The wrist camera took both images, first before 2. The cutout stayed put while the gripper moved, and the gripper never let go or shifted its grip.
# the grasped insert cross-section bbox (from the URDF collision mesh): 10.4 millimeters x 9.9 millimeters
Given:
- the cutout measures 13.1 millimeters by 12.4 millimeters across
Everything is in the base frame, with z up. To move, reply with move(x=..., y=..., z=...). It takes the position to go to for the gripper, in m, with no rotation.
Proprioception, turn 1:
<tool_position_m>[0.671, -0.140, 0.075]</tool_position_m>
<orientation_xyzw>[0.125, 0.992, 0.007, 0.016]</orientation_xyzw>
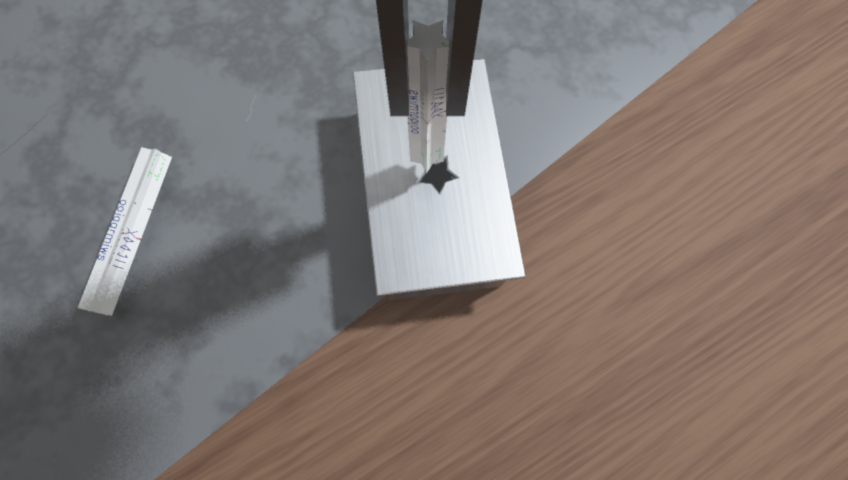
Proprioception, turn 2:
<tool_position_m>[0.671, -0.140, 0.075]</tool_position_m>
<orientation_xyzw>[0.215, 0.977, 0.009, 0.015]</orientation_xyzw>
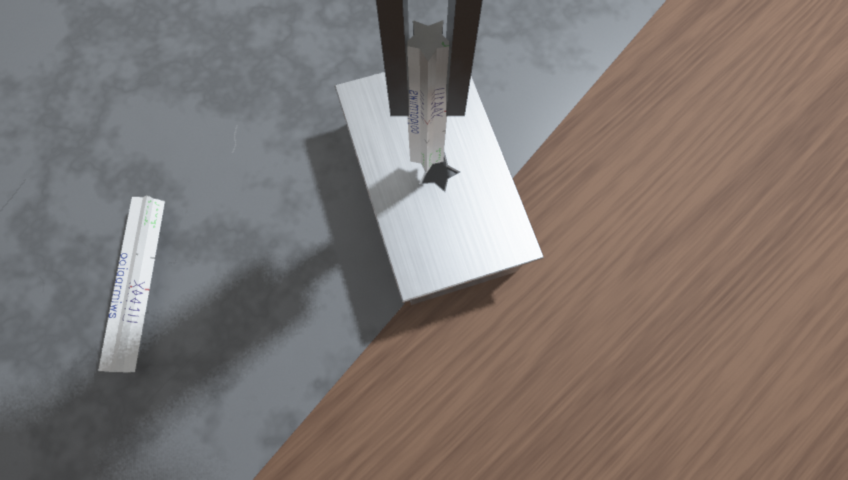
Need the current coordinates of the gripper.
[0.671, -0.140, 0.075]
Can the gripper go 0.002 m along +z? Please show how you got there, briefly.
Now at [0.671, -0.140, 0.075]
Move by [0.000, 0.000, 0.002]
x: 0.671 + 0.000 = 0.671
y: -0.140 + 0.000 = -0.140
z: 0.075 + 0.002 = 0.077
=> move(x=0.671, y=-0.140, z=0.077)
